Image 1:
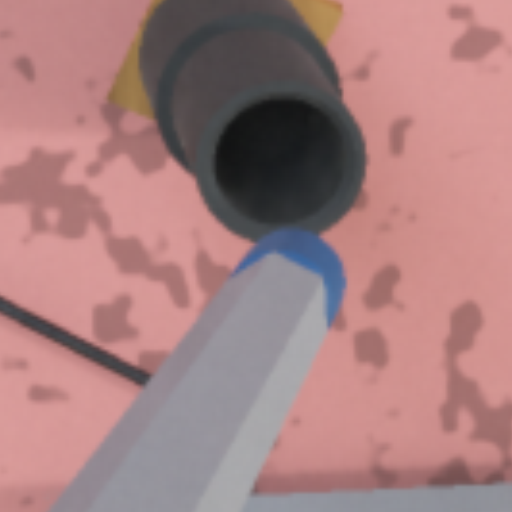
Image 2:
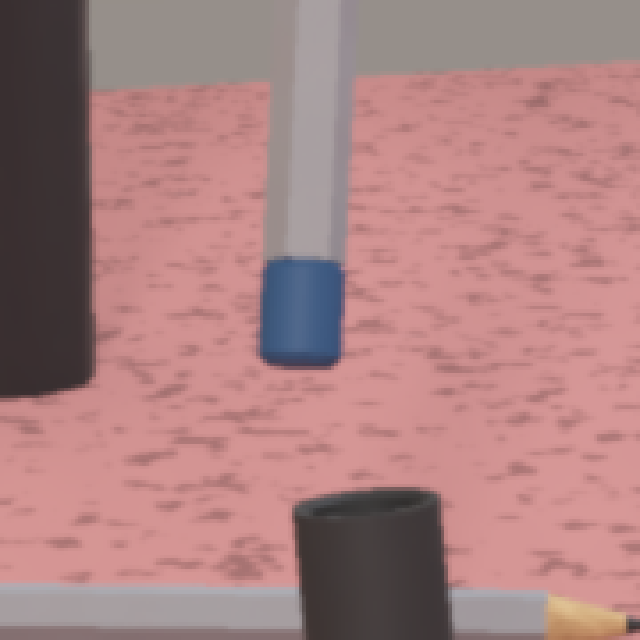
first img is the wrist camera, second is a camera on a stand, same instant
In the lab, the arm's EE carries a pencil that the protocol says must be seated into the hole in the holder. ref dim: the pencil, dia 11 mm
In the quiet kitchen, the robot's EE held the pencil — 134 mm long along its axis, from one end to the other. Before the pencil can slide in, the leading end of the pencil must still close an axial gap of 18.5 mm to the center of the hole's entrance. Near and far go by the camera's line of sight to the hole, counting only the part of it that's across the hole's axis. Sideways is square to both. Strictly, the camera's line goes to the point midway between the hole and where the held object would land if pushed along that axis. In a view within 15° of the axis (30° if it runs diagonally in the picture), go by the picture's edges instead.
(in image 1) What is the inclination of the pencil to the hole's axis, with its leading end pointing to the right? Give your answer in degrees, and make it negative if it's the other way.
11
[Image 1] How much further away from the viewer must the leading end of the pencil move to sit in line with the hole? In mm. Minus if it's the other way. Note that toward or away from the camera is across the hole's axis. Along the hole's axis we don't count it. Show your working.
Image 1: leading end at (294,278), hole at (281,164)
Image 2: leading end at (299,365), hole at (365,502)
Let g be the gap along the axis, d the offset away from image 1's camera, and s the offset to the right in image 1
s ≈ -4.2 mm
In image 1 it looks 11.2 mm out along the axis: 0.33 g + 0.94 d + 0.03 s = 11.2
In image 2 it looks 18.4 mm out along the axis: 0.98 g - 0.08 d - 0.17 s = 18.4
Solving: g = 18.5 mm, d = 5.6 mm
So: -5.6
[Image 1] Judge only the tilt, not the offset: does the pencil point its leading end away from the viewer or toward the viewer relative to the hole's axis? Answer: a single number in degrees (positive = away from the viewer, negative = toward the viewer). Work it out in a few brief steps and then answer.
Leading end at (294,278)
50 mm back along its center line: (216,403)
If it were straight, that would be at (393,493)
The difference has a component of 142.1 px toward the viewer
At about 11.34 px/mm, that's 142.1 / 11.34 = 12.5 mm
Its back end leans asin(12.5 / 50) = 14° that way, so its leading end points away from the viewer
So: 14
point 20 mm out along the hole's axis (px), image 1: (311,221)
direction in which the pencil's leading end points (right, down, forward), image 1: [0.26, -0.11, 0.96]
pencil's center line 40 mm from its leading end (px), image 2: (313,61)
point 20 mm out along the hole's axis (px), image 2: (351,350)
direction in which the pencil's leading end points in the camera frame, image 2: [-0.05, 0.99, -0.12]
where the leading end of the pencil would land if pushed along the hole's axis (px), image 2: (312,505)
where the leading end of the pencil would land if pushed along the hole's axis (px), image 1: (267,222)
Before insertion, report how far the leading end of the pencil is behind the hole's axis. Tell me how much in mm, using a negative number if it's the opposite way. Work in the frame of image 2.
1.3
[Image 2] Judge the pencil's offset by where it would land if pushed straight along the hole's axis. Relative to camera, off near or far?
Far
